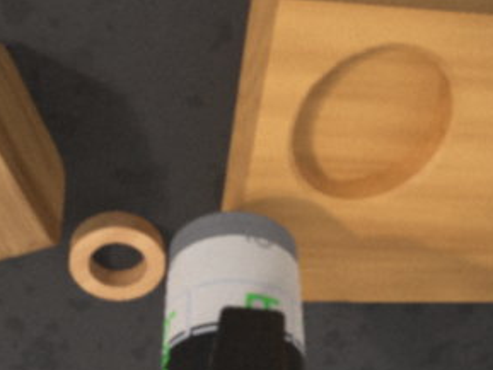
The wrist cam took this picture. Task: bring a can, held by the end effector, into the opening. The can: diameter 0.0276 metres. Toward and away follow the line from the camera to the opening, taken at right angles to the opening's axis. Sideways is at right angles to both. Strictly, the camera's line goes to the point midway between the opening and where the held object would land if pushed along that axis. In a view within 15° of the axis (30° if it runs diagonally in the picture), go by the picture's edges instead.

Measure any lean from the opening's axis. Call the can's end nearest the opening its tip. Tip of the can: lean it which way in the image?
Left

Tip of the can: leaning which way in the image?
Right

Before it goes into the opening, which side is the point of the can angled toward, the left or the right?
It's angled toward the right.

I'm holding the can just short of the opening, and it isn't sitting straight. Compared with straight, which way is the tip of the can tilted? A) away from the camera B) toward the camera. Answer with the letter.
B

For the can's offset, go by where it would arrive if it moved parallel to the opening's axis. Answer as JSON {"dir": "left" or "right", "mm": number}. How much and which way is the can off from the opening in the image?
{"dir": "left", "mm": 35}

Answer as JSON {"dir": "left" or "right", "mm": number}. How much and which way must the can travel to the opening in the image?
{"dir": "right", "mm": 35}

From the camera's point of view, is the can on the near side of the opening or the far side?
The far side.
